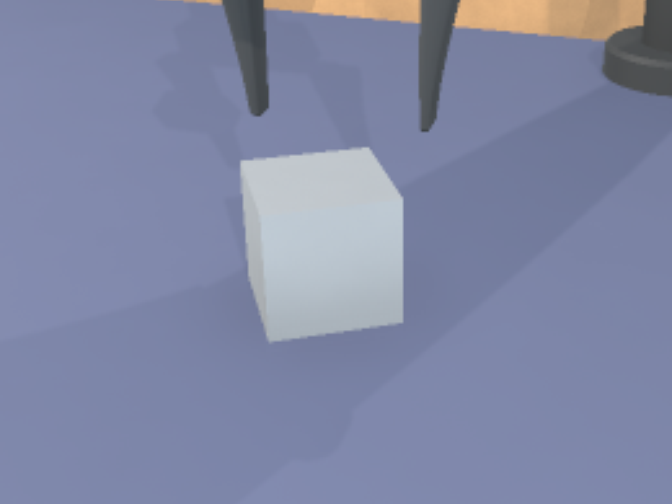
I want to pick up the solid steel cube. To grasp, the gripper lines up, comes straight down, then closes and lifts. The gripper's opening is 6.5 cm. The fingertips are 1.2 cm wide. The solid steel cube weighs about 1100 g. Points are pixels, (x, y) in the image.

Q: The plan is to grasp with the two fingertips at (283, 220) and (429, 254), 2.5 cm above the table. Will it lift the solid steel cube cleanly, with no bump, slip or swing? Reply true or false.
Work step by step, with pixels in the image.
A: Way in: a finger hits the solid steel cube at (268, 163).
Answer: false
